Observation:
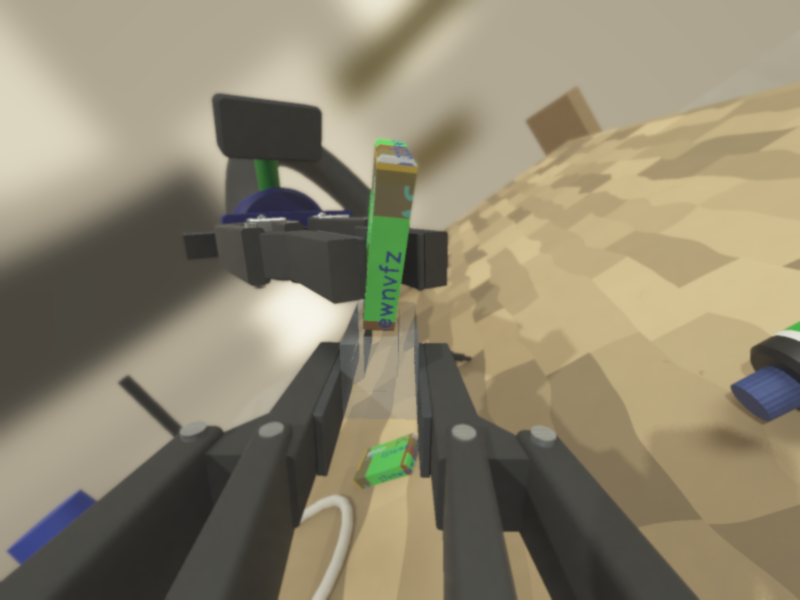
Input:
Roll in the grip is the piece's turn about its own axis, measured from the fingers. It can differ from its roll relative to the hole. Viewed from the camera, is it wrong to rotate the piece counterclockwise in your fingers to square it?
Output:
No
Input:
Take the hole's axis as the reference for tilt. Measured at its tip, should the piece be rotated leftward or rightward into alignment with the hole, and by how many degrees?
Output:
Rightward, 6°
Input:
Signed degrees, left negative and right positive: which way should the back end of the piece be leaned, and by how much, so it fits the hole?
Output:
-6°
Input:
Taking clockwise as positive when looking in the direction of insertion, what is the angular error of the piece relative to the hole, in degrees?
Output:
-6°
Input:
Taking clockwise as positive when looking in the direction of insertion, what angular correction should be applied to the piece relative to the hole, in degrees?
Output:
6°
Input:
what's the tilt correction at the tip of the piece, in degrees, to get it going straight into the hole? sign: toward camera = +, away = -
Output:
+15°
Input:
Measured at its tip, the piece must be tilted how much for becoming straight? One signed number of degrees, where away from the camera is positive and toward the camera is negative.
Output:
-15°
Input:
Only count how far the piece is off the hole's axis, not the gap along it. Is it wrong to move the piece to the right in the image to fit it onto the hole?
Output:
No
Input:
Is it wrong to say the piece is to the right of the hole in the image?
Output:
Yes
